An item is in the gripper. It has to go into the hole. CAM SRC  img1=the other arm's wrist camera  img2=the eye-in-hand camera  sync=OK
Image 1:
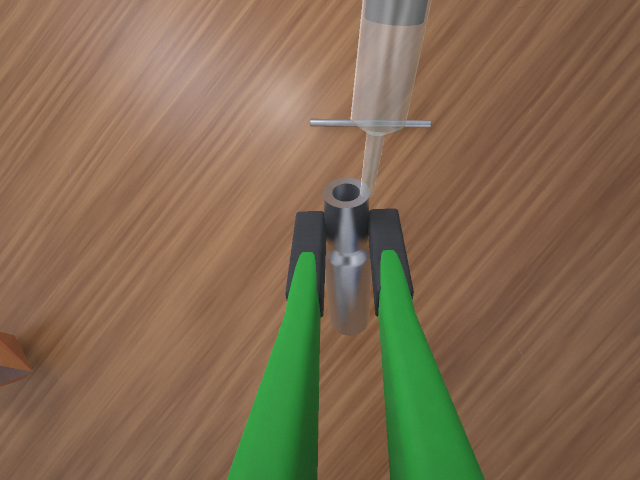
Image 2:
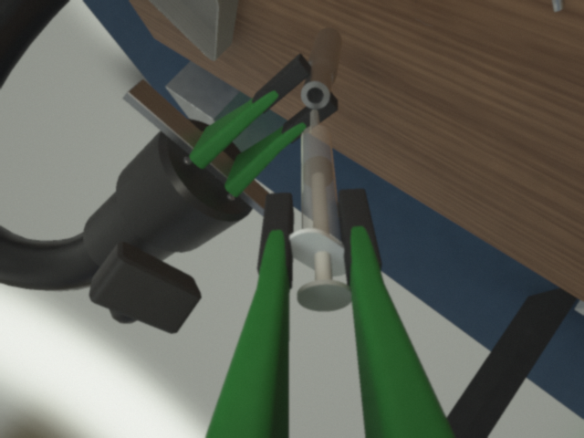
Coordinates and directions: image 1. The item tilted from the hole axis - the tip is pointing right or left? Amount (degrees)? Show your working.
Tip at [366, 194]
30 mm back along its center line: [383, 83]
If it were straight, that would be at [369, 89]
The difference has a component of 14.8 px right
At about 4.54 px/mm, that's 14.8 / 4.54 = 3.3 mm
Its back end leans asin(3.3 / 30) = 6° that way, so its tip points left
Answer: 6° left
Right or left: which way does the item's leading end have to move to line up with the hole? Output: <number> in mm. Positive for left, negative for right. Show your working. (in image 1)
Tip at [366, 194], hole at [346, 192]
Gap along the axis ≈ 2.9 mm
Pushed straight in, it lands at [366, 201]
Its miss has a component of 20.3 px right
Scale that way ≈ 3.44 px/mm
Offset = 20.3 / 3.44 = 5.9 mm
Answer: 5.9
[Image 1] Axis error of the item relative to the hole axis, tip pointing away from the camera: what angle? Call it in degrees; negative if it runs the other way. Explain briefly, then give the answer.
Tip at [366, 194]
30 mm back along its center line: [383, 83]
If it were straight, that would be at [369, 89]
The difference has a component of 5.9 px away from the camera
At about 2.01 px/mm, that's 5.9 / 2.01 = 2.9 mm
Its back end leans asin(2.9 / 30) = 6° that way, so its tip points towards the camera
Answer: -6
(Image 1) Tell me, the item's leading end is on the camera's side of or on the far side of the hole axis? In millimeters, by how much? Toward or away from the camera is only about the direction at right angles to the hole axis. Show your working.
Image 1: tip at [366, 194], hole at [346, 192]
Image 2: tip at [314, 112], hole at [315, 95]
Let g be the gap along the axis, d the offset away from image 1's camera, and s the offset to the right in image 1
s ≈ 5.9 mm
In image 1 it looks -0.7 mm out along the axis: 0.77 g + 0.64 d - 0.02 s = -0.7
In image 2 it looks 7.7 mm out along the axis: 0.45 g - 0.69 d + 0.57 s = 7.7
Solving: g = 2.9 mm, d = -4.4 mm
Answer: 4.4 mm to the camera's side
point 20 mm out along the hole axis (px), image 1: [344, 131]
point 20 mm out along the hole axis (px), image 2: [310, 116]
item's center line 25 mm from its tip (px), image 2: [316, 142]
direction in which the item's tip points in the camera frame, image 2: [0.02, -0.74, 0.67]
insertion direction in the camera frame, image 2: [0.16, -0.72, 0.68]
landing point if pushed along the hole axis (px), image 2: [315, 109]
